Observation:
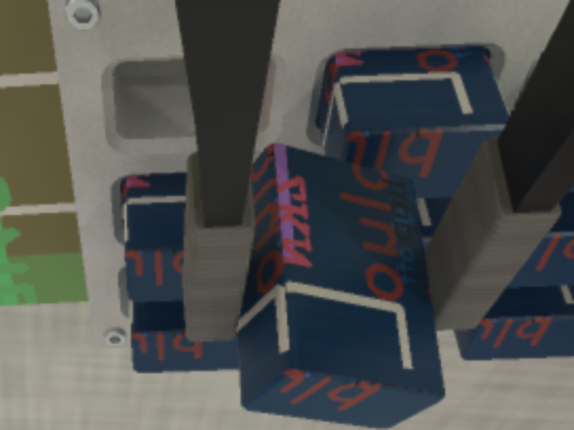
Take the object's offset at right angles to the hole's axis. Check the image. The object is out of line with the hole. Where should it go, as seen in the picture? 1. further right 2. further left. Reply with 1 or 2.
2
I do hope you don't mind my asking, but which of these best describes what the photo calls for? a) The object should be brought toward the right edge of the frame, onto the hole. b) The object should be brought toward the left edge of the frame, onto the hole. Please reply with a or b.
b
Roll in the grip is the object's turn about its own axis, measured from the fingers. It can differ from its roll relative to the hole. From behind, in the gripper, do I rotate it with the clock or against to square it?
against
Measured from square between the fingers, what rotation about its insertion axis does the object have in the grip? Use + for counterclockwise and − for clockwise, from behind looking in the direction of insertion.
-23°
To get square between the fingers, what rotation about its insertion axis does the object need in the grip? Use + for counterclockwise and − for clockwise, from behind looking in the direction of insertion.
23°
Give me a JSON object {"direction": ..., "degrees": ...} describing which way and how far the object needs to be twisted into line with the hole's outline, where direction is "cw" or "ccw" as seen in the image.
{"direction": "ccw", "degrees": 23}
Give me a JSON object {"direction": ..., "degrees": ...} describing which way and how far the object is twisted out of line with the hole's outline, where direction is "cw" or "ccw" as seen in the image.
{"direction": "cw", "degrees": 23}
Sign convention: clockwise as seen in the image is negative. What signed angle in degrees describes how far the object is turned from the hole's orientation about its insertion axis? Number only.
-23
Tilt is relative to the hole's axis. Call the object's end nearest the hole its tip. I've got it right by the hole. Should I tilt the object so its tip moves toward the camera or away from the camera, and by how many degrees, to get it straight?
Tip away from the camera, 10°
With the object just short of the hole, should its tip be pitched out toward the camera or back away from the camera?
Back away from the camera
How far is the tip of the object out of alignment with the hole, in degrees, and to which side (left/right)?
3 degrees, right
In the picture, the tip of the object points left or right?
right
